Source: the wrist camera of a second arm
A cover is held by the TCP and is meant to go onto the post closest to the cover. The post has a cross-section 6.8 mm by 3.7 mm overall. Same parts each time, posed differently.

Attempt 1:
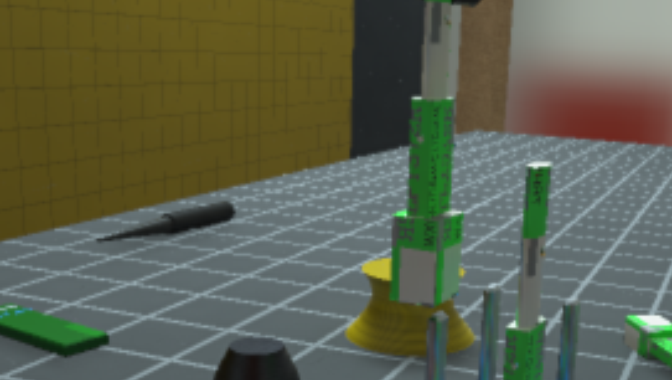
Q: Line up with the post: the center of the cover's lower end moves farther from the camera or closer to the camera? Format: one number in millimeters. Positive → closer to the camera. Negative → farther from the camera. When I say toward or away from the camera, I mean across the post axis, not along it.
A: -1.5

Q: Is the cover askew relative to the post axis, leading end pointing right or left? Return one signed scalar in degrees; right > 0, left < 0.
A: 0

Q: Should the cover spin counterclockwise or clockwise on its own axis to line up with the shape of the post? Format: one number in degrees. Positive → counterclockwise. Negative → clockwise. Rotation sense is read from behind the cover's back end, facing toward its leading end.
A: -1

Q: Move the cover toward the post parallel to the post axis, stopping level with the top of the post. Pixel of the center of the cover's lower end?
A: (423, 315)

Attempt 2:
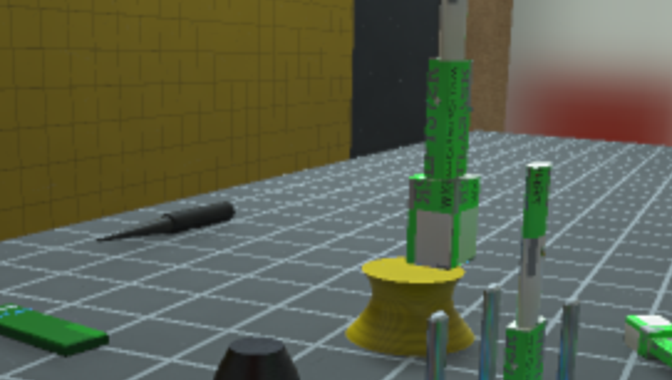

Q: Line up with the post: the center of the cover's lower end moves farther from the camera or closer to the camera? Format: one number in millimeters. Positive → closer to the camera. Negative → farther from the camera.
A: 0.0

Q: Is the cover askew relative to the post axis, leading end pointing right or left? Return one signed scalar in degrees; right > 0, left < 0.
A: 0

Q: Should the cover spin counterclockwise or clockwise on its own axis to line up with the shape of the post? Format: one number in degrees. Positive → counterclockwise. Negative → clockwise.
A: 0

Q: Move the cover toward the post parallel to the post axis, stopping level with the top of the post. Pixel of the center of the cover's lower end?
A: (438, 314)

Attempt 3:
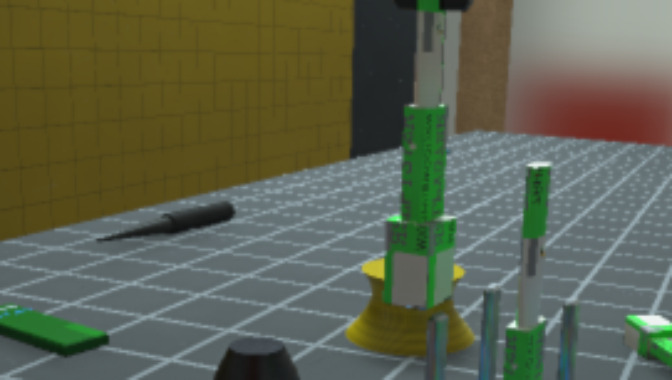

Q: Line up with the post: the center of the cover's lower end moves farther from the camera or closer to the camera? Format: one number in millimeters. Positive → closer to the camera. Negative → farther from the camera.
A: 2.6

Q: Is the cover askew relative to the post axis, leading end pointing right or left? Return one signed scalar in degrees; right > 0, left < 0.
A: 0

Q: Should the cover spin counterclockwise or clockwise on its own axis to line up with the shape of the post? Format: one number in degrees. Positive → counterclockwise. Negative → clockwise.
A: 0

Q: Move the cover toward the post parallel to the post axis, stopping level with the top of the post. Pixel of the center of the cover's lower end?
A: (417, 310)

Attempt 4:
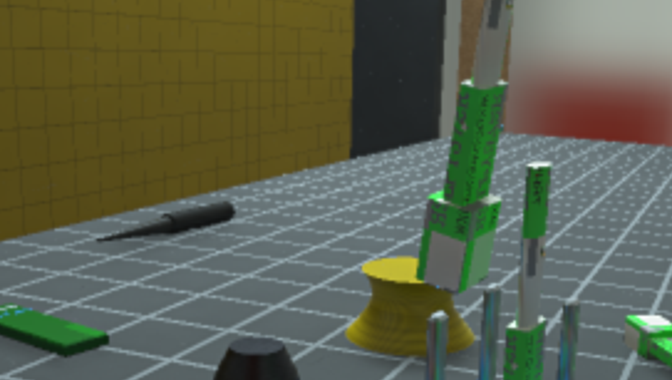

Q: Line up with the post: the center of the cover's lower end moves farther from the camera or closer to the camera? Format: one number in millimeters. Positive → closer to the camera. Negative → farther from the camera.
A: -2.4

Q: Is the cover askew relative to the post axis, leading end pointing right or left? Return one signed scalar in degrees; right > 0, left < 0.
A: -6

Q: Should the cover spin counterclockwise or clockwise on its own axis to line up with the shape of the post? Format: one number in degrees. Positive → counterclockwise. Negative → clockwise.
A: 4

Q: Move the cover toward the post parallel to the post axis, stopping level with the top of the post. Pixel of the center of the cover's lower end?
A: (449, 317)

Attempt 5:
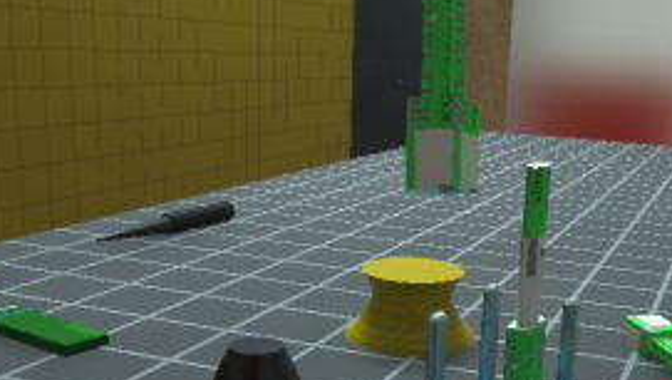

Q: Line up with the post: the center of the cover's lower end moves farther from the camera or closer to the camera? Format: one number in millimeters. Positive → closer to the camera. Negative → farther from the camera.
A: -7.1

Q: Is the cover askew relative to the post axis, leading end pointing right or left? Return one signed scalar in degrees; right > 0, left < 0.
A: 2

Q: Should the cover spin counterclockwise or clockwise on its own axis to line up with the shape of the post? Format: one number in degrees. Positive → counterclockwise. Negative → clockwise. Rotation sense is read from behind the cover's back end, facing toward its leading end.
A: -1

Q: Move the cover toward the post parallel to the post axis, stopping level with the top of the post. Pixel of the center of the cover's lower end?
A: (435, 323)

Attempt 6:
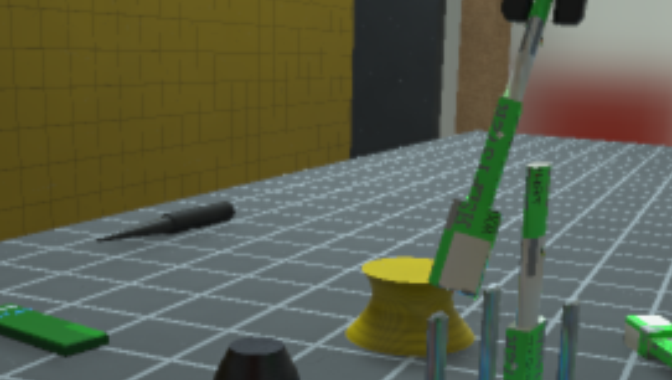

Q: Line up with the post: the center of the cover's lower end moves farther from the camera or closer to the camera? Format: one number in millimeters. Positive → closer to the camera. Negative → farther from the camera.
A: -1.8

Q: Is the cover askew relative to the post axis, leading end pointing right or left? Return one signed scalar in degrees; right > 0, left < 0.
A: -14

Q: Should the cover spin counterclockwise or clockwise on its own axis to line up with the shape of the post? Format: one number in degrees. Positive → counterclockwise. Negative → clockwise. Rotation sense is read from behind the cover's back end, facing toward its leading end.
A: -20

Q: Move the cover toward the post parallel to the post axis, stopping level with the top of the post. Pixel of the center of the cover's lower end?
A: (451, 317)

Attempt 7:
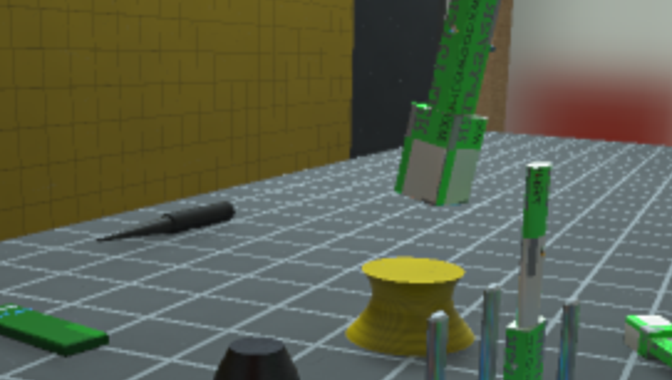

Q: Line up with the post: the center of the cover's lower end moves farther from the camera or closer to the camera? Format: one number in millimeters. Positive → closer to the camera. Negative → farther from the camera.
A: -2.2

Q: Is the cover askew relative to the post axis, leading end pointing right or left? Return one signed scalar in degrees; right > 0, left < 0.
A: -10

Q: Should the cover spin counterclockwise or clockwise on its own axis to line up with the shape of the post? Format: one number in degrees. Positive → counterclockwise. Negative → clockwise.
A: 8

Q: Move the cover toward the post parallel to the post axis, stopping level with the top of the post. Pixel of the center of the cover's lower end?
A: (425, 316)

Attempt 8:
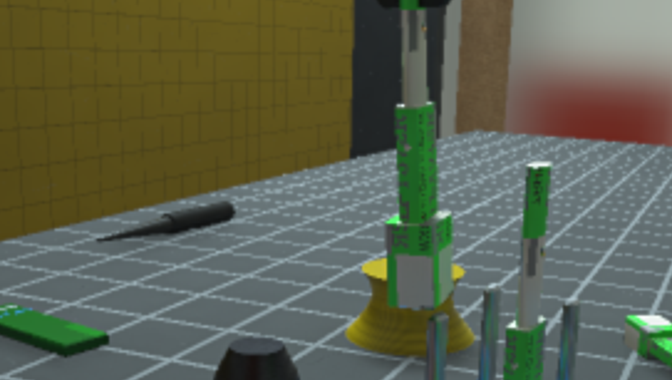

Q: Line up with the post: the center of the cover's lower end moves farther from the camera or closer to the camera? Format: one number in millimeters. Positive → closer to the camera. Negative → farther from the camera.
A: 1.8

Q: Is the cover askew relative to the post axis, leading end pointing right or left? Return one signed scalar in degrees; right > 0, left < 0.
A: 4

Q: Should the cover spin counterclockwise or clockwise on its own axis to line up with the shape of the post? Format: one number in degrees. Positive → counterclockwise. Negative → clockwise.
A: -7

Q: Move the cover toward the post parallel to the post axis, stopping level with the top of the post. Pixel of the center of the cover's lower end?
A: (421, 311)
